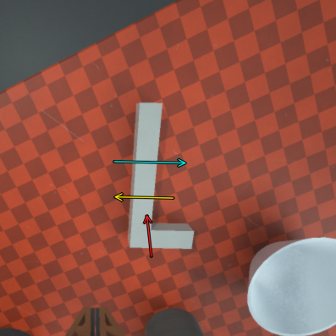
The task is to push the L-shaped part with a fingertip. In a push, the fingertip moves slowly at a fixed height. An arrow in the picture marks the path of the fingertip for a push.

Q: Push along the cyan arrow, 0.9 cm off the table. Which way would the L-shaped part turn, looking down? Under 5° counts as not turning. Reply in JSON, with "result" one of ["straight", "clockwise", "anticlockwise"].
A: {"result": "clockwise"}
